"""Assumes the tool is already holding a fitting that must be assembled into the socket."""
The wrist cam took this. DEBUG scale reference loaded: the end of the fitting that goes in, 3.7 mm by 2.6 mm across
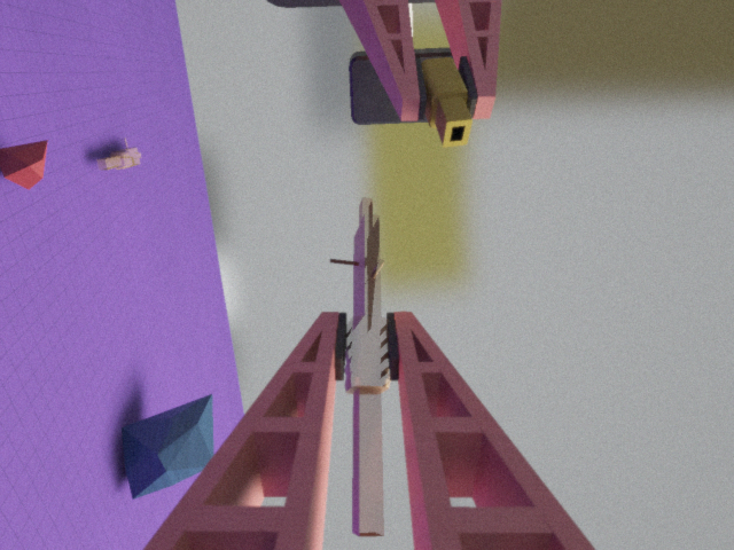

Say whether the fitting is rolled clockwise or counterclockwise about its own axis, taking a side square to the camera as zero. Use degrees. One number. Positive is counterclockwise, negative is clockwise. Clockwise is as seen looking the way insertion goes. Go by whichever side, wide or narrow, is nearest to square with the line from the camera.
-15
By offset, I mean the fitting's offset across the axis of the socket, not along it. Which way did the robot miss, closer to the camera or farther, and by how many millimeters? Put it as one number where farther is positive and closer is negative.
+8 mm
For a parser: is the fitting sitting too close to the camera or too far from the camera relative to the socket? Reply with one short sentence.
It is too far from the camera.
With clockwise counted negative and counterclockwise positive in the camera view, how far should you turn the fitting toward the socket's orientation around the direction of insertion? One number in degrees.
+15°
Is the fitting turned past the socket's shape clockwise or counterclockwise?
clockwise
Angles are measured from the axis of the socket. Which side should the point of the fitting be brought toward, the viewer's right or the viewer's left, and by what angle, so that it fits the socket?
The viewer's left, 9°
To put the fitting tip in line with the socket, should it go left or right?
right
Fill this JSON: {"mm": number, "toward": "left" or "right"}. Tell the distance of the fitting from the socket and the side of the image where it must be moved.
{"mm": 26, "toward": "right"}
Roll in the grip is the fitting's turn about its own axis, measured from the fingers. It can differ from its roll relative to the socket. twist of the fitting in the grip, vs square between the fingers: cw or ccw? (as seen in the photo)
cw
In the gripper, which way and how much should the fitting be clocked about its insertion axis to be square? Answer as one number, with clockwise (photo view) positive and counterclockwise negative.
-15°
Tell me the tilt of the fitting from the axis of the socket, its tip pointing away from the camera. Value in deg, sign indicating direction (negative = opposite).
-5
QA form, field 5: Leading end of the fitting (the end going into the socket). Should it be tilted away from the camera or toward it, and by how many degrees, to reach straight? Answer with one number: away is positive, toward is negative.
5°
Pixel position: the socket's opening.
(457, 133)
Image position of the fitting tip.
(365, 201)
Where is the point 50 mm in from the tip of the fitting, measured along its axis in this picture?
(366, 398)
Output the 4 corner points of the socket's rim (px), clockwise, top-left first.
(452, 126), (465, 125), (462, 140), (449, 141)
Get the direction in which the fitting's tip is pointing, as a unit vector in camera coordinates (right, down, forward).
[0.00, -0.91, 0.42]
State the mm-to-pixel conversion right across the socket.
4.4
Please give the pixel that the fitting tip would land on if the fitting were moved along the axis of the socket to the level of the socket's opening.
(363, 189)
